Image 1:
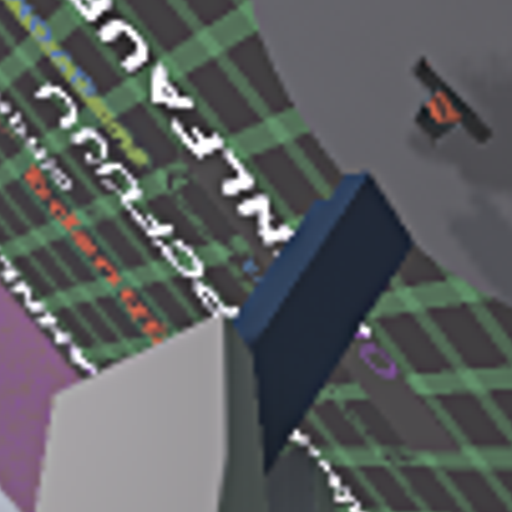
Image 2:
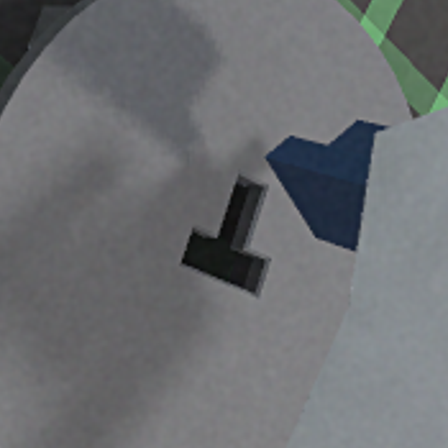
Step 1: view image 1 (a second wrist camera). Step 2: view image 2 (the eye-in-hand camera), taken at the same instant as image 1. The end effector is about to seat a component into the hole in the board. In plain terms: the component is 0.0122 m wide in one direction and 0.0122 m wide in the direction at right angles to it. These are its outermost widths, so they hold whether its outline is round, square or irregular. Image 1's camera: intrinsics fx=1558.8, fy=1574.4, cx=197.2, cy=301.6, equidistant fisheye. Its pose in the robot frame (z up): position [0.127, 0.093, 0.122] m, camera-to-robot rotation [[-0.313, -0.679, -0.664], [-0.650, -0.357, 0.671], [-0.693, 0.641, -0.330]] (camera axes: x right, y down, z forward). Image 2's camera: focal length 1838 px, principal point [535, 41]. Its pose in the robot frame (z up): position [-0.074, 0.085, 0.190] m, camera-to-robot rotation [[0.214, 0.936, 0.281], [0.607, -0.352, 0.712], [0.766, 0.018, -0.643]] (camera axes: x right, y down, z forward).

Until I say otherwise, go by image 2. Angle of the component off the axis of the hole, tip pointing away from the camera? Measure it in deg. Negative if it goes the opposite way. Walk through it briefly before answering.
If it were straight, the component would be seen about 44° from end-on
It's seen about 32° from end-on
Its tail end leans 44 - 32 = 12° toward the camera, so its tip points away from the camera
Final answer: 12
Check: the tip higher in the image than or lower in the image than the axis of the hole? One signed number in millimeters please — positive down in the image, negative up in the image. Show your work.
Tip at [328, 165], hole at [237, 229]
Gap along the axis ≈ 13.6 mm
Pushed straight in, it lands at [251, 158]
Its miss has a component of 72.2 px up in the image
Scale that way ≈ 8.31 px/mm
Offset = 72.2 / 8.31 = 8.7 mm
Final answer: -8.7
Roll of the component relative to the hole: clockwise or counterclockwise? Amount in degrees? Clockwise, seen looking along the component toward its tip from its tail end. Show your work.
Across its tip, its midline runs from [290, 198] to [366, 133]
Matched to the hole, that would run from [308, 213] to [348, 117]
So it's rolled about 30° clockwise
Final answer: 30 degrees clockwise
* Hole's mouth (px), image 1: [439, 115]
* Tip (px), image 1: [357, 209]
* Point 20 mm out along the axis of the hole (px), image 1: [337, 212]
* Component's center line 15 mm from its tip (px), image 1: [301, 293]
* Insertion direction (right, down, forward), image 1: [0.69, -0.64, 0.33]
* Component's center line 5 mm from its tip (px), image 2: [350, 171]
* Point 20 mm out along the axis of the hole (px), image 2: [353, 244]
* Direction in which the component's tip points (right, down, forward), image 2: [-0.60, -0.09, 0.80]
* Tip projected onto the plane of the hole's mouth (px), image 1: [423, 146]
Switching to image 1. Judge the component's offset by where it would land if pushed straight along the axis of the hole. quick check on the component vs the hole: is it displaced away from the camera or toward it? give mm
away from the camera, 8.6 mm
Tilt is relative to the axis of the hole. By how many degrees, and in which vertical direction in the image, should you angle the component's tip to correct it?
10° down
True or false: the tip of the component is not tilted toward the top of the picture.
False
